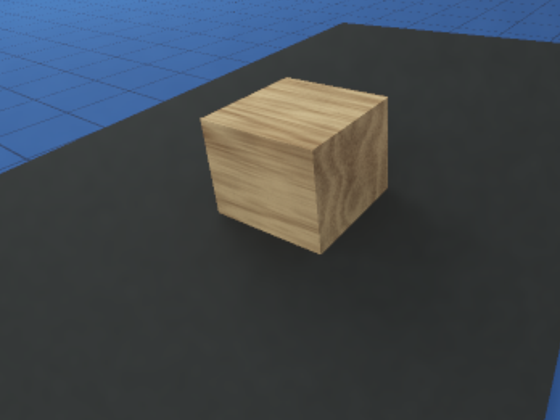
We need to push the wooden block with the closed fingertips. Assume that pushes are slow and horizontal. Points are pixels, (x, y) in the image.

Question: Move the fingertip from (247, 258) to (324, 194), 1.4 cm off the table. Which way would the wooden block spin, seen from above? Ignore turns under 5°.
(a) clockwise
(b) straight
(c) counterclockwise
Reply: c
